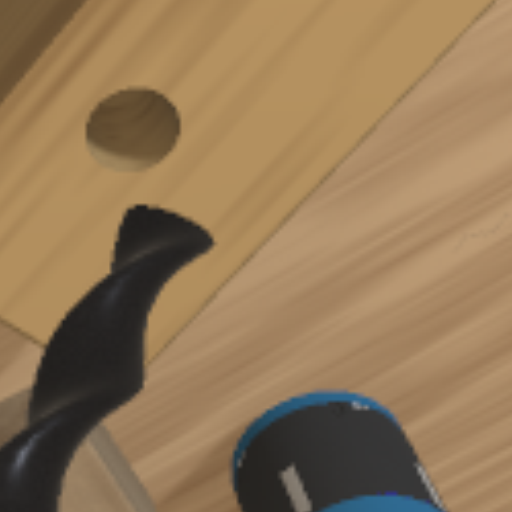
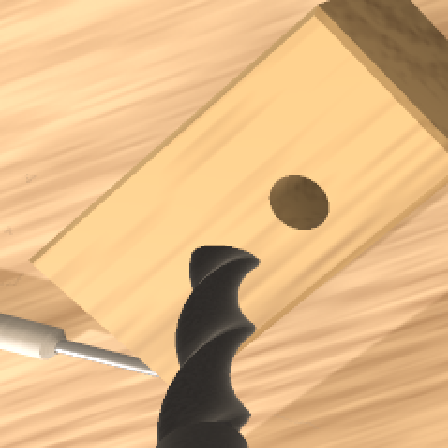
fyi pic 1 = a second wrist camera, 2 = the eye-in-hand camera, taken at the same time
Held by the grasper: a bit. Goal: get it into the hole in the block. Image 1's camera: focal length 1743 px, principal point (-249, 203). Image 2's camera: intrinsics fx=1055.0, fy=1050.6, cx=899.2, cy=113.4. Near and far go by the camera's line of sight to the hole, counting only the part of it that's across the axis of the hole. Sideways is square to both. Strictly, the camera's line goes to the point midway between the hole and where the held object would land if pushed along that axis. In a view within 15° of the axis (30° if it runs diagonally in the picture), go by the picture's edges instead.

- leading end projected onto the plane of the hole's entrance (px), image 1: (127, 128)
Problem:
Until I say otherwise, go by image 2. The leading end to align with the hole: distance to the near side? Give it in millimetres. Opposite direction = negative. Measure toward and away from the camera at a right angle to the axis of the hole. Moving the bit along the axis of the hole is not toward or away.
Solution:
-0.2
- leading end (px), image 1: (169, 228)
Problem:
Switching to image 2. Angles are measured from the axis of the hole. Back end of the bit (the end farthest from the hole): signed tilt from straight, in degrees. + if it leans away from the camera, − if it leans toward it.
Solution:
-24°
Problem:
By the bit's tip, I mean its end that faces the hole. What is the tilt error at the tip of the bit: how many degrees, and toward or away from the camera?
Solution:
24° away from the camera
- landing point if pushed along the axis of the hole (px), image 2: (302, 204)
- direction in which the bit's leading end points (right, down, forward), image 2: [-0.48, -0.28, 0.83]
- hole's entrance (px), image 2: (299, 202)
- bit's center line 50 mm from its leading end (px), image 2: (205, 419)
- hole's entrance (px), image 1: (132, 130)
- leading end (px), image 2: (225, 258)
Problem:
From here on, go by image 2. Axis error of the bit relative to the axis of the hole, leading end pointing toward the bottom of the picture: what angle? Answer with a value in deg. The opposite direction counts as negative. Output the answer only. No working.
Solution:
-17
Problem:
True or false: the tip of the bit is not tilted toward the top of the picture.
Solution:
False
